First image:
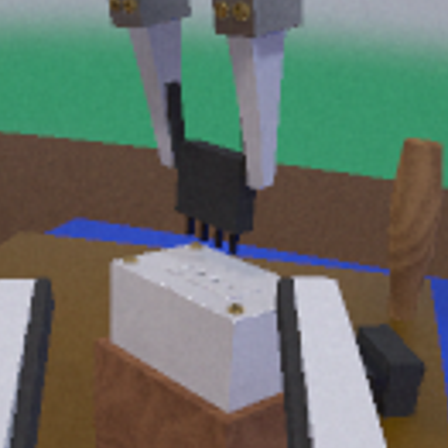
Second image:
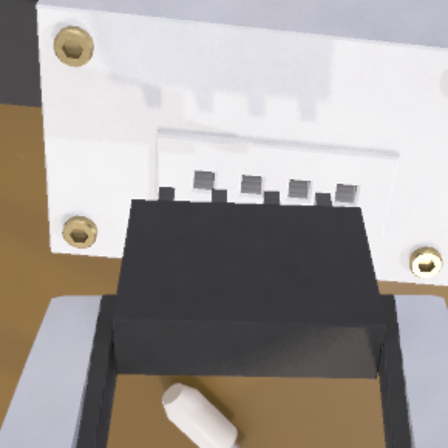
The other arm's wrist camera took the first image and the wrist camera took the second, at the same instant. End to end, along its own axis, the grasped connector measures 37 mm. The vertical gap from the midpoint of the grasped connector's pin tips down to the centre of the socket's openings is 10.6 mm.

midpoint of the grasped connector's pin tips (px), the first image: (210, 243)
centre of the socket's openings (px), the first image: (209, 276)
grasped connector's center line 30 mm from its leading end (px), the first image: (217, 166)
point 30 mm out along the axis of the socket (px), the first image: (213, 198)
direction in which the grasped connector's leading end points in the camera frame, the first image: [-0.08, 0.92, 0.38]
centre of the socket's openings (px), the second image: (275, 188)
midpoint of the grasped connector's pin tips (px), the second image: (245, 196)
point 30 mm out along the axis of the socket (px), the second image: (275, 296)
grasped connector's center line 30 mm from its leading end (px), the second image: (248, 317)
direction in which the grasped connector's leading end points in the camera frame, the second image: [-0.06, -0.61, 0.79]
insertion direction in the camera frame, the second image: [-0.01, -0.61, 0.79]
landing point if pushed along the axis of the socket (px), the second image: (246, 163)
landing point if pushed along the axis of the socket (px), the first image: (209, 270)
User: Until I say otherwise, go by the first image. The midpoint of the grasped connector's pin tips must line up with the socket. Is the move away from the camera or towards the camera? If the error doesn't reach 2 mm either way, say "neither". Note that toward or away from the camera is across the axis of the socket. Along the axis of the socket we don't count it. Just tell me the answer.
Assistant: towards
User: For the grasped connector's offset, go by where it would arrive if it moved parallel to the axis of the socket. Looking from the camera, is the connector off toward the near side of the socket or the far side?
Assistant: Far side
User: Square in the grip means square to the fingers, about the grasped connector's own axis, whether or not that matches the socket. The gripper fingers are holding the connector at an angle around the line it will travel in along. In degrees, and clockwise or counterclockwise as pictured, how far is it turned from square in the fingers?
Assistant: 4 degrees, clockwise
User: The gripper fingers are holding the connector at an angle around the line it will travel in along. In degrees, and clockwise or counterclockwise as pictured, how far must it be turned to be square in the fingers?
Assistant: 4 degrees, counterclockwise
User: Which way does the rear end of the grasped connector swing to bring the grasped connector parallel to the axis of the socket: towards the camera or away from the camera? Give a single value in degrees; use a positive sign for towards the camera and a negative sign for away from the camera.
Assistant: -2
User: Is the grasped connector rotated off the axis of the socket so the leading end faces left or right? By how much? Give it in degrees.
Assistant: left, 2°
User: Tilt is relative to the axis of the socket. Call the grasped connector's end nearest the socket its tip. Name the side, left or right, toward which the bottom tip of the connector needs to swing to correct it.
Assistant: right
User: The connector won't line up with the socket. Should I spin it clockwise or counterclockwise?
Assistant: Spin it 2° clockwise.
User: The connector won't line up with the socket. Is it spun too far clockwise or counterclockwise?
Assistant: It's spun 2° too far counterclockwise.
